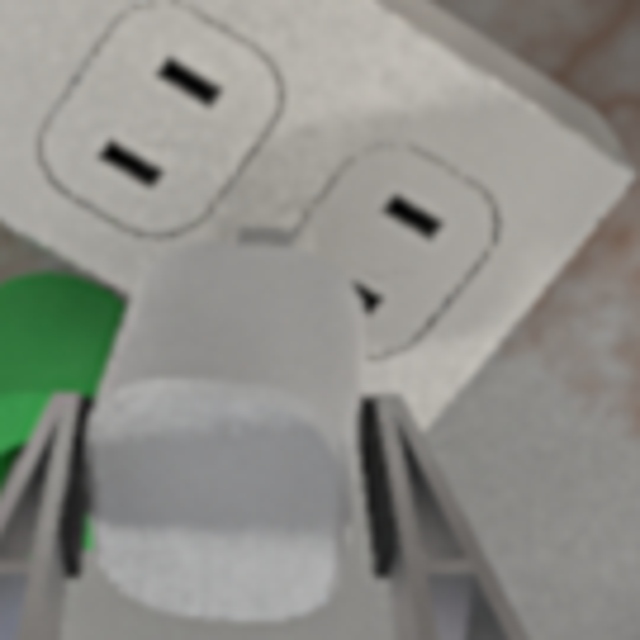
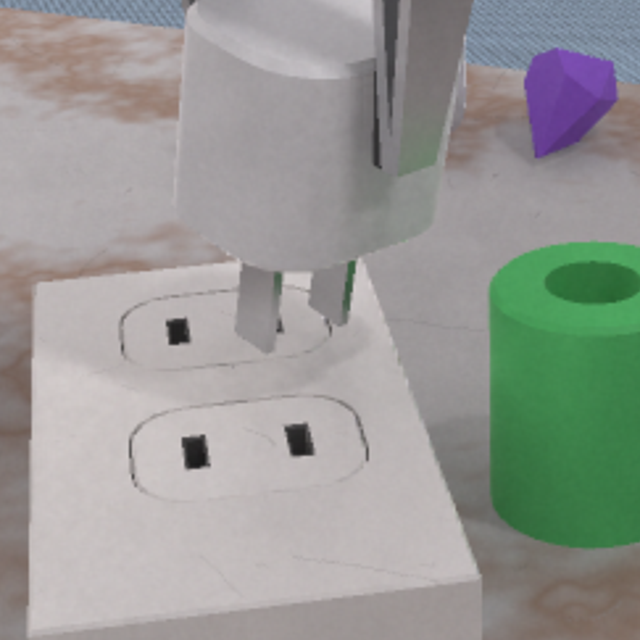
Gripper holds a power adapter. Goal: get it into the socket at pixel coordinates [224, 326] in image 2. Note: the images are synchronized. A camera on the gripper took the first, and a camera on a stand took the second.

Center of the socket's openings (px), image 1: (382, 255)
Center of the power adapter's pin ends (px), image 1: (267, 275)
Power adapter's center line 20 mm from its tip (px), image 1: (246, 374)
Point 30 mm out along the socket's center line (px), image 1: (418, 388)
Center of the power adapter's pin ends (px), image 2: (291, 330)
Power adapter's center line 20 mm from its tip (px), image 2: (307, 193)
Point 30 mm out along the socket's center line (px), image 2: (204, 117)
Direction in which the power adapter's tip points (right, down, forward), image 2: [-0.12, 0.80, 0.59]
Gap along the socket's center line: 4.4 mm
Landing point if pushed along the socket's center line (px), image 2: (293, 359)
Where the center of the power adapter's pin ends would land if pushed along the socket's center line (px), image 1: (265, 258)
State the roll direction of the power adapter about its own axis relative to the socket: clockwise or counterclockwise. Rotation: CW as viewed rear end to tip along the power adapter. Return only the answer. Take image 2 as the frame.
Counterclockwise
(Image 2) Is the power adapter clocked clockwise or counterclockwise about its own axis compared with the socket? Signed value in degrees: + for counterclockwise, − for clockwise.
34
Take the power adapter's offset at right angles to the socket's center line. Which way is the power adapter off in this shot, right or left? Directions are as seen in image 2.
It's off to the right.
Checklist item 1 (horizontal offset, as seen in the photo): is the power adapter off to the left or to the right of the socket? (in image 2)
Right
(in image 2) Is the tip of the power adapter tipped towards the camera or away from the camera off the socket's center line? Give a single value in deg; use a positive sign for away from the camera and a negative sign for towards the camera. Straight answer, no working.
5
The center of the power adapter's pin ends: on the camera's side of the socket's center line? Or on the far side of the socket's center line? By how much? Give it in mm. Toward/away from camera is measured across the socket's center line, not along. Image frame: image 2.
11.5 mm to the camera's side
